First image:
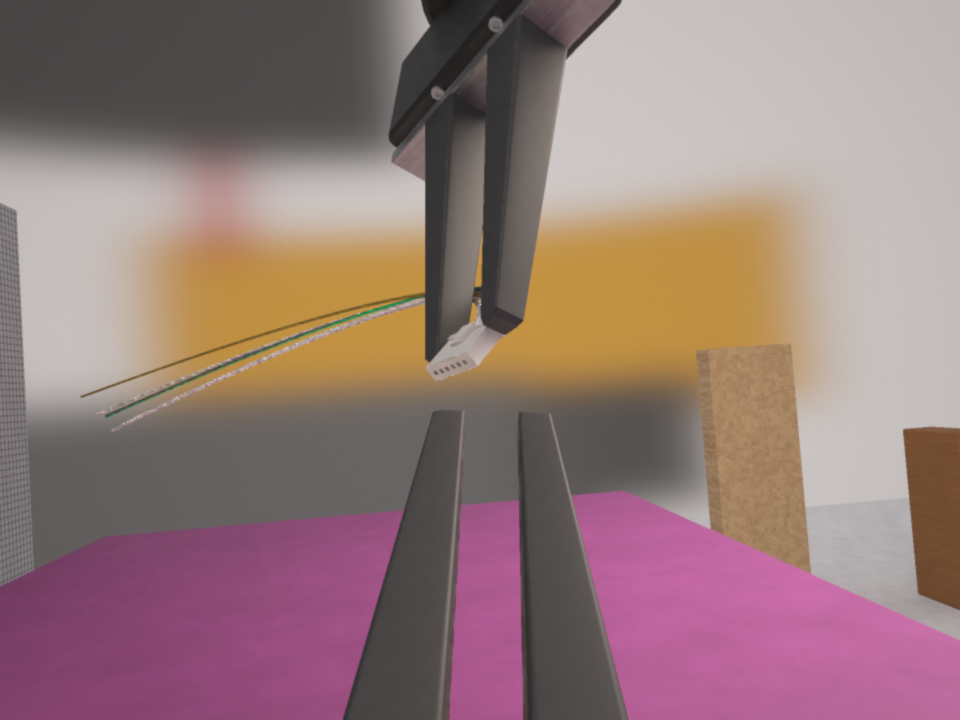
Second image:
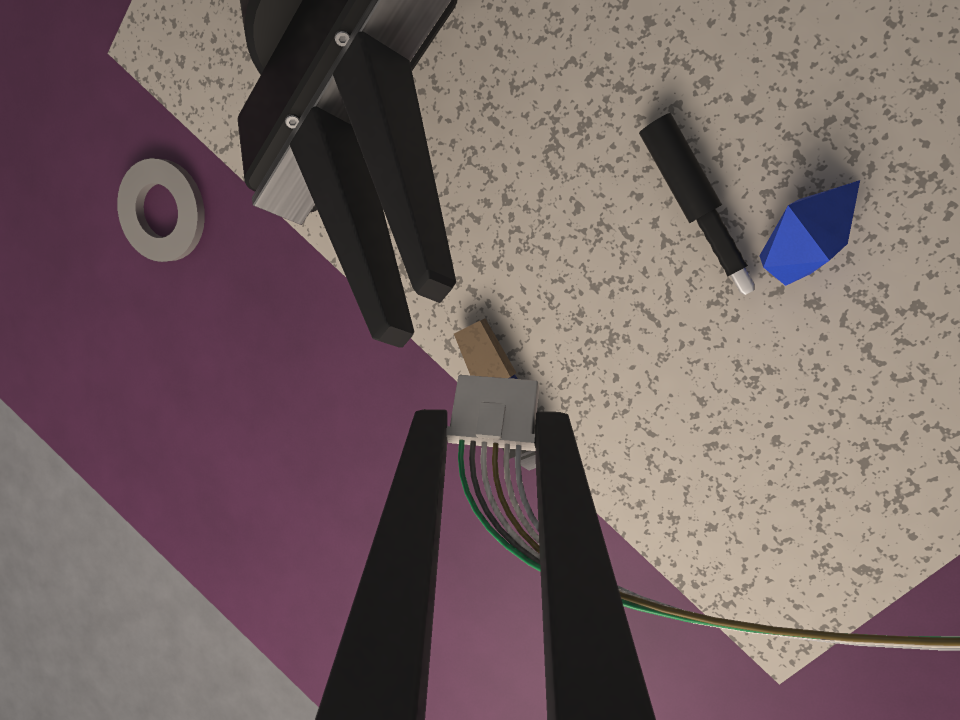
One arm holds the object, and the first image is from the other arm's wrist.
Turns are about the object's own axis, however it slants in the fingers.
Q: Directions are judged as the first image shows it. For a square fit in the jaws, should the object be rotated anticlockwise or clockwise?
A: Anticlockwise

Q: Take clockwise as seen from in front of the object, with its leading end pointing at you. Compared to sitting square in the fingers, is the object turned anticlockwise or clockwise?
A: Clockwise

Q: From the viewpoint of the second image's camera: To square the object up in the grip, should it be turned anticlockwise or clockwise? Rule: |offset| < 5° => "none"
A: Clockwise

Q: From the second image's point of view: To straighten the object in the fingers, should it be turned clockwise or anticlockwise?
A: Clockwise
